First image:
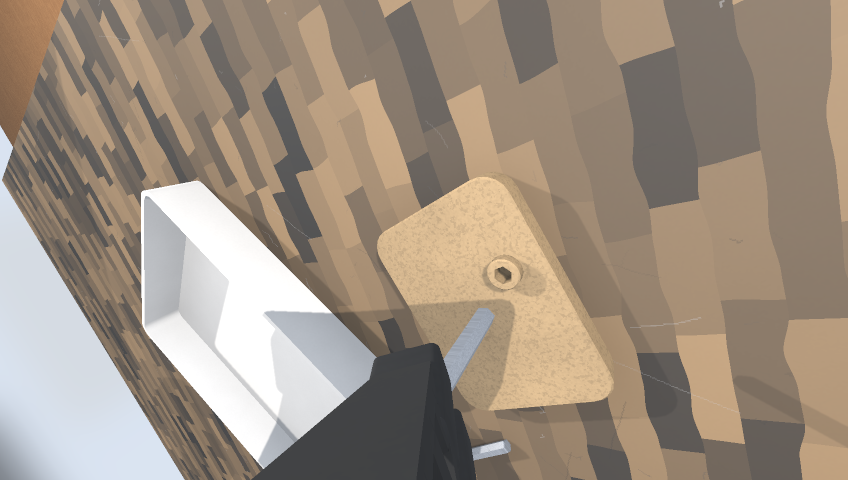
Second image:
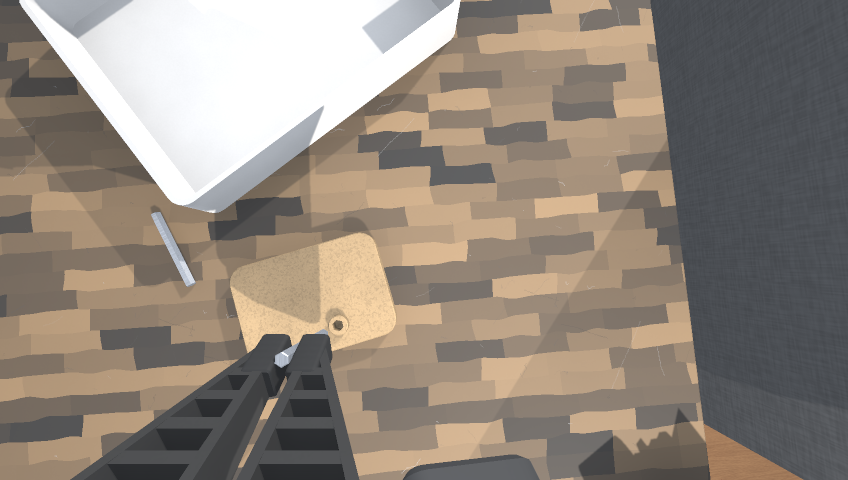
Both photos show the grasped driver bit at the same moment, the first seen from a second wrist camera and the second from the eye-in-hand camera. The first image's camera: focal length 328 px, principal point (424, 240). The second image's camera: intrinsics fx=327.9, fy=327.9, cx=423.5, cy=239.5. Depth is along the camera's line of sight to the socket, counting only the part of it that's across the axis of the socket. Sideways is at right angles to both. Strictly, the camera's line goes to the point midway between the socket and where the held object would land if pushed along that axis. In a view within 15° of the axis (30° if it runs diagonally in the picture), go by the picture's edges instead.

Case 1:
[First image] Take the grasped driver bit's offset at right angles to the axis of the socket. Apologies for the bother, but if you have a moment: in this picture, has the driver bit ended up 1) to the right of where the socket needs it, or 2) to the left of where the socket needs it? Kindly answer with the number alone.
1
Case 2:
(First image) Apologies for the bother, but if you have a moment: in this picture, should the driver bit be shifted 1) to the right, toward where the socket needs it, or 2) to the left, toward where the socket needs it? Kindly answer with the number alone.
2
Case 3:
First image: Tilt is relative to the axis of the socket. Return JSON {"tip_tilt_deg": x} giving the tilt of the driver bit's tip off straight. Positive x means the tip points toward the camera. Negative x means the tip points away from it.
{"tip_tilt_deg": 2}
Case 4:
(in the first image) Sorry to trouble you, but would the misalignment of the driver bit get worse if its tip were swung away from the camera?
No
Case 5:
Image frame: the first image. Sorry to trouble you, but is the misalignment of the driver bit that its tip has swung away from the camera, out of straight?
No
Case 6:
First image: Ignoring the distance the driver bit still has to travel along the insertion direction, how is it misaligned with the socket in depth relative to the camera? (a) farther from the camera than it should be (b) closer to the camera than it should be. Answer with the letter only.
a
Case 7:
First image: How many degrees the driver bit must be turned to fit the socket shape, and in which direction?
17° counterclockwise
